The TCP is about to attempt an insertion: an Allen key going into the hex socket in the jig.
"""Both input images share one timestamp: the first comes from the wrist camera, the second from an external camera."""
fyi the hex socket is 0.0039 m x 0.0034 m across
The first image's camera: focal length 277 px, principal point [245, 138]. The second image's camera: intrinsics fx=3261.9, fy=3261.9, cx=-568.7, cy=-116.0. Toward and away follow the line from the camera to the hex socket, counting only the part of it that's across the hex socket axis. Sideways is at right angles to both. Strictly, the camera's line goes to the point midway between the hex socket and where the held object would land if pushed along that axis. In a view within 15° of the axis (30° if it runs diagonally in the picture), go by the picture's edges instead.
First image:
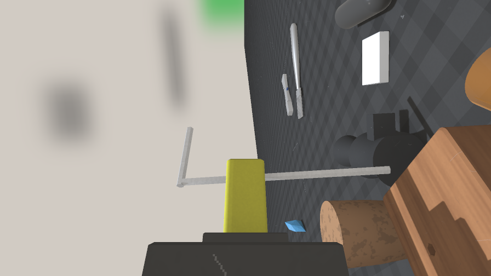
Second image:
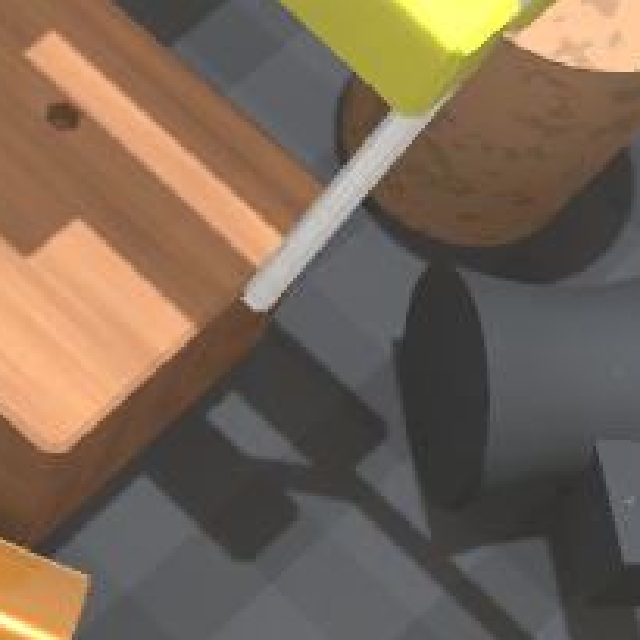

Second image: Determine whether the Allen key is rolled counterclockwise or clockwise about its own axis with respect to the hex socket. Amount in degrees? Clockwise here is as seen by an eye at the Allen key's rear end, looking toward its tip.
Unclear from this view: probably between 17.0 degrees clockwise and 13.0 degrees counterclockwise. A closer look or another angle would help.

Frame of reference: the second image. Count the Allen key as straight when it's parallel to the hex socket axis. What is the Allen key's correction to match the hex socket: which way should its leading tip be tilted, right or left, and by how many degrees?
Right, 7.4 degrees

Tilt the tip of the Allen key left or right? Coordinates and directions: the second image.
Right

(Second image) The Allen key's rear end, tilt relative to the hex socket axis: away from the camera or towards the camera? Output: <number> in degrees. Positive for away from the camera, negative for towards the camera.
+5.8

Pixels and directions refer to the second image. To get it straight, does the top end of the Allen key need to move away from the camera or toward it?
Toward

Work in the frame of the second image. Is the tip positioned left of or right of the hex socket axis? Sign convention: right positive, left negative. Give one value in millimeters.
+26.3

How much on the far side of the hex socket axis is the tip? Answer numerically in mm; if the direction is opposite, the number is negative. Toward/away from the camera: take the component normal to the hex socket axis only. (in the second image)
-13.1

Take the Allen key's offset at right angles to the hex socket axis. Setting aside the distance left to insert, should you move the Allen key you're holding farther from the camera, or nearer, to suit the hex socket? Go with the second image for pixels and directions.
Farther
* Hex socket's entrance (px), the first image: [430, 249]
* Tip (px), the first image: [389, 169]
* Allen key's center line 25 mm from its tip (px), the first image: [322, 173]
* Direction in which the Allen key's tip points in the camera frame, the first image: [0.99, -0.08, -0.12]
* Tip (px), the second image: [255, 299]
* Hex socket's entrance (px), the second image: [63, 115]
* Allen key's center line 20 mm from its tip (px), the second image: [336, 203]
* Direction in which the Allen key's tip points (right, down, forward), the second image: [-0.21, 0.58, 0.79]
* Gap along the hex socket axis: 3.2 mm
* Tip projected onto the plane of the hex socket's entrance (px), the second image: [247, 313]
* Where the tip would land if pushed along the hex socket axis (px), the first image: [397, 169]

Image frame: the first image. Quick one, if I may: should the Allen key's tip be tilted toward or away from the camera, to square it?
Away
